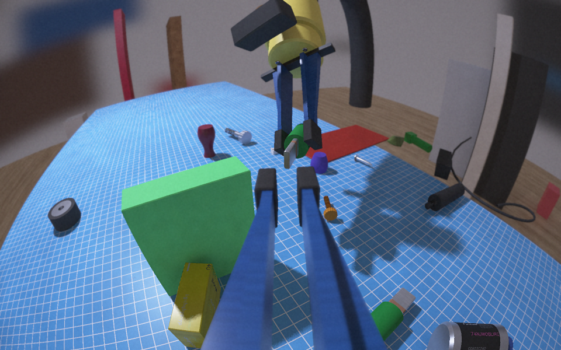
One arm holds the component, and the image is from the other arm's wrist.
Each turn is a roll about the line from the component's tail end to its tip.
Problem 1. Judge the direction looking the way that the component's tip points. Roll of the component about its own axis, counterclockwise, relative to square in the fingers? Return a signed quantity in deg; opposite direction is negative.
26
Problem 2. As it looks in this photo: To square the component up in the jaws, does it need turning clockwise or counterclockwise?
Counterclockwise
